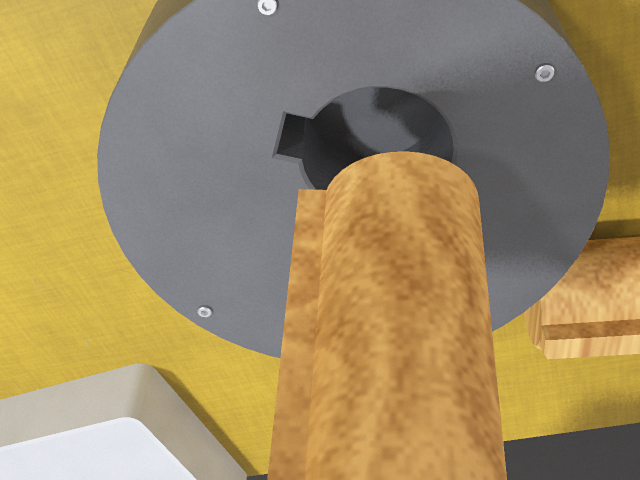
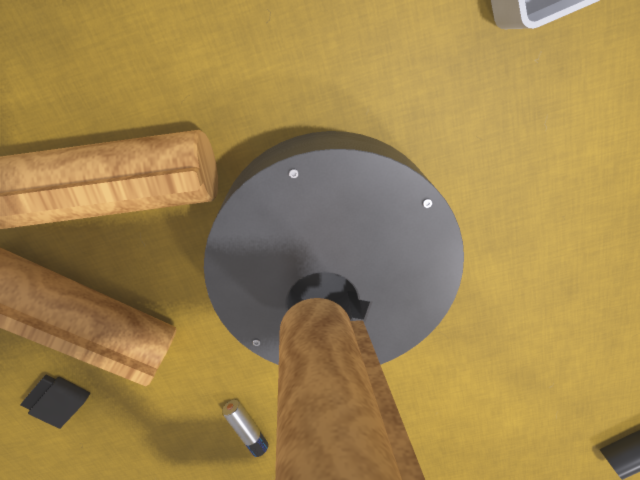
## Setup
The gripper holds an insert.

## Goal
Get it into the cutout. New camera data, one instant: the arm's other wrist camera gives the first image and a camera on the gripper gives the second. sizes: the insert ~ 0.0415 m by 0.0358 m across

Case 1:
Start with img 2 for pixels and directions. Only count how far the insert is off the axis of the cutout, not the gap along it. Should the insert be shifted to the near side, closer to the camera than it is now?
Yes
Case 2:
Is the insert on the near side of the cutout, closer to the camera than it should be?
No
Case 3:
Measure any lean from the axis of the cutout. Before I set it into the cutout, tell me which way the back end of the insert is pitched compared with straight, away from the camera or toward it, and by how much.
Toward the camera by 10°
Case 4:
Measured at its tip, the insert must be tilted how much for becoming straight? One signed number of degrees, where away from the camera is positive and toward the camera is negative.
-10°
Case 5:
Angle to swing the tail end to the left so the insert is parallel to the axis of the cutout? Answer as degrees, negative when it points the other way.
3
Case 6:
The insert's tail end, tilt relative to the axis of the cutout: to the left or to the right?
Right
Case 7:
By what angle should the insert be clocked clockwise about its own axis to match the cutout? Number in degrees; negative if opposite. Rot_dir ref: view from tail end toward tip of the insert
14
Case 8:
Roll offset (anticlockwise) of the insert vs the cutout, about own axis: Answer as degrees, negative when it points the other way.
14
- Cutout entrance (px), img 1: (377, 157)
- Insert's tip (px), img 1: (400, 202)
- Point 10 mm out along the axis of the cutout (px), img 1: (378, 180)
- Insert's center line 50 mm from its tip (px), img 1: (402, 399)
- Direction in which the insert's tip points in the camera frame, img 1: [0.06, -0.78, 0.62]
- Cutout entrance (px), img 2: (322, 304)
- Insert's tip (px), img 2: (315, 330)
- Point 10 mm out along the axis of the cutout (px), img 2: (323, 315)
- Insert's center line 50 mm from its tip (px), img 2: (324, 393)
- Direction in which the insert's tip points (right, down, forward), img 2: [-0.08, -0.27, 0.96]
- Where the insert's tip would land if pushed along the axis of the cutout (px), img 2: (314, 306)
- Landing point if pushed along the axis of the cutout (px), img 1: (395, 153)
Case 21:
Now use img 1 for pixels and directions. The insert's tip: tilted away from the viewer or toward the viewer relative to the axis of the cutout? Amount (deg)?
Toward, 10°
